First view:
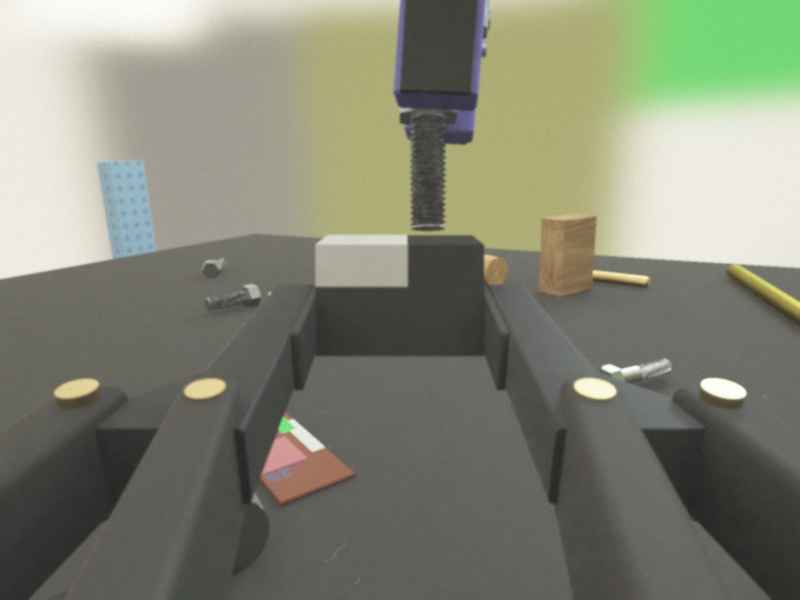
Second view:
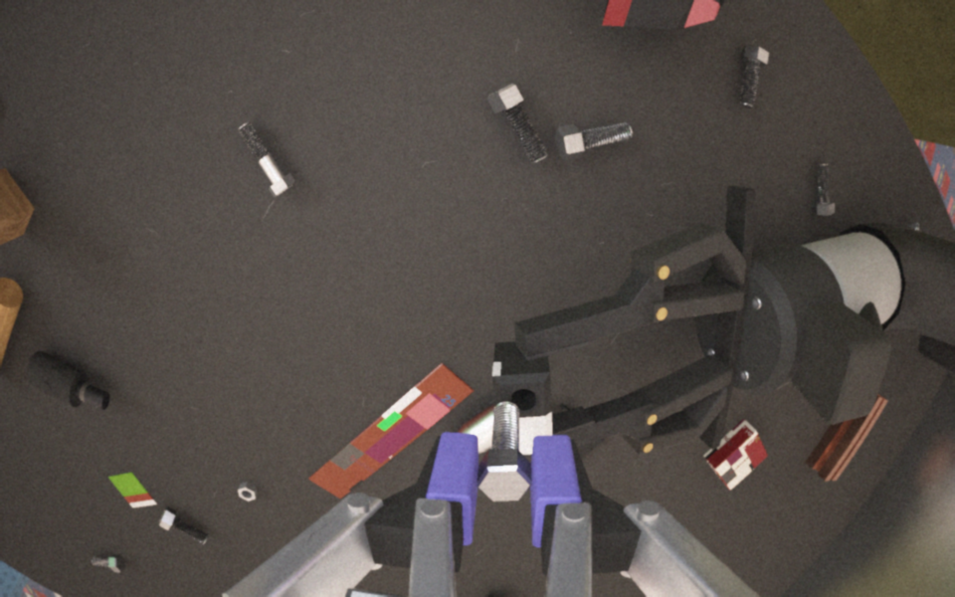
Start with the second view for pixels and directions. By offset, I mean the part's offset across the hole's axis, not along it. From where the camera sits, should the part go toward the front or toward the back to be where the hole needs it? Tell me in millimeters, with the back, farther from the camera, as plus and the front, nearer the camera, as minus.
-2 mm
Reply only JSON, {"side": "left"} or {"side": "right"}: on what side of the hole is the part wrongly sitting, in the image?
{"side": "left"}
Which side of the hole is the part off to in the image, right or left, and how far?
Left, 5 mm
